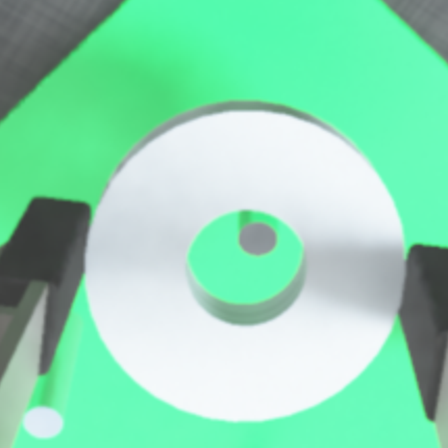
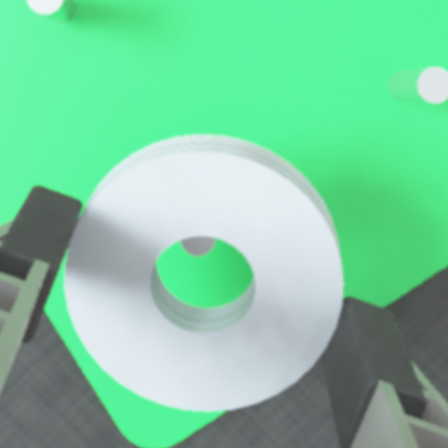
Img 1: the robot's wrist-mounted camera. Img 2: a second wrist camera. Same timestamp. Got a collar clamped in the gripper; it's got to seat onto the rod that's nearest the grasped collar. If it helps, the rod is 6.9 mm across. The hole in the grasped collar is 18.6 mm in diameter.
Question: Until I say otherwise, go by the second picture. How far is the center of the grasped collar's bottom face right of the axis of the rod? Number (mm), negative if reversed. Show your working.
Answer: Leading end at [206, 261], rod at [197, 238]
Gap along the axis ≈ 6.9 mm
Pushed straight on, it lands at [205, 255]
Its miss has a component of 7.8 px right
Scale that way ≈ 5.21 px/mm
Offset = 7.8 / 5.21 = 1.5 mm
So: +1.5

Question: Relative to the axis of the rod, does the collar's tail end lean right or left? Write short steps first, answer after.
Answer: Leading end at [206, 261]
10 mm back along its center line: [202, 285]
If it were straight, that would be at [208, 270]
The difference has a component of 5.6 px left
At about 5.69 px/mm, that's 5.6 / 5.69 = 1.0 mm
Its tail end leans asin(1.0 / 10) = 6° that way, so its leading end points right
So: left

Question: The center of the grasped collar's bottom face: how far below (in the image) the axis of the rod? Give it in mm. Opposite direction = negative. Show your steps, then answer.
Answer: Leading end at [206, 261], rod at [197, 238]
Gap along the axis ≈ 6.9 mm
Pushed straight on, it lands at [205, 255]
Its miss has a component of 17.6 px down in the image
Scale that way ≈ 5.26 px/mm
Offset = 17.6 / 5.26 = 3.3 mm
So: +3.3

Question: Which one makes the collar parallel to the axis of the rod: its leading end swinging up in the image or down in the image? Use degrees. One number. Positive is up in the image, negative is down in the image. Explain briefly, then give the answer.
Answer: Leading end at [206, 261]
10 mm back along its center line: [202, 285]
If it were straight, that would be at [208, 270]
The difference has a component of 14.8 px down in the image
At about 5.74 px/mm, that's 14.8 / 5.74 = 2.6 mm
Its tail end leans asin(2.6 / 10) = 15° that way, so its leading end points up in the image
So: -15
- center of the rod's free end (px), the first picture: [257, 239]
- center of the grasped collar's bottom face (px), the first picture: [244, 247]
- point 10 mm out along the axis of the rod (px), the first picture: [258, 274]
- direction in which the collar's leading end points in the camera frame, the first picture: [-0.05, -0.12, 0.99]
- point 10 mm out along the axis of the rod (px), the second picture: [199, 245]
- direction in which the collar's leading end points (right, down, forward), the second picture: [0.05, -0.23, 0.97]
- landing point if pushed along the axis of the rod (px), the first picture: [244, 224]
